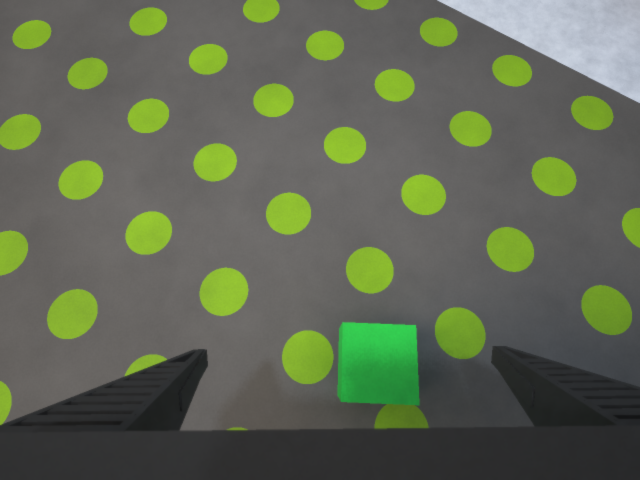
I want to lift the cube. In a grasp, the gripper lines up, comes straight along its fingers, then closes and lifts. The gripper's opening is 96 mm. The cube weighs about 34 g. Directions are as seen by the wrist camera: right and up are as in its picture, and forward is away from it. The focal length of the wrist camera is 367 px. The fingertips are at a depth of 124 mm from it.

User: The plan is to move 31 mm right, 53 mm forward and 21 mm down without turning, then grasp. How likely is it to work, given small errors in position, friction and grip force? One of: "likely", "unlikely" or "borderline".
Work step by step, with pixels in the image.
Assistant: Open fingertips: [304, 365] and [503, 363]
Their height above the table: 18 mm
Way in: clear.
The fingers overlap it by 19 mm from their tips.
Width at the pads: 33 mm
Once gripped, the pads press on it head-on.
Weight: about 34 g
Center of mass: [374, 362]
The pads can hold that.
Answer: likely

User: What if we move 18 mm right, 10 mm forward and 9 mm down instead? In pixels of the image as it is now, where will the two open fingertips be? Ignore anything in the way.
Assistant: [264, 374] and [527, 371]

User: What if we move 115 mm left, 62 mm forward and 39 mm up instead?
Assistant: [18, 241] and [208, 239]

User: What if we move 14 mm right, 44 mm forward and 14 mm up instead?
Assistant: [268, 297] and [478, 294]

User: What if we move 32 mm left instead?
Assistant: [111, 357] and [395, 354]

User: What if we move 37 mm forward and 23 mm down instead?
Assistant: [233, 383] and [452, 381]

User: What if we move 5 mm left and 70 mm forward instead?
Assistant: [238, 315] and [420, 313]

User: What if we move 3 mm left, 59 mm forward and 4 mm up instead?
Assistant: [237, 311] and [430, 309]
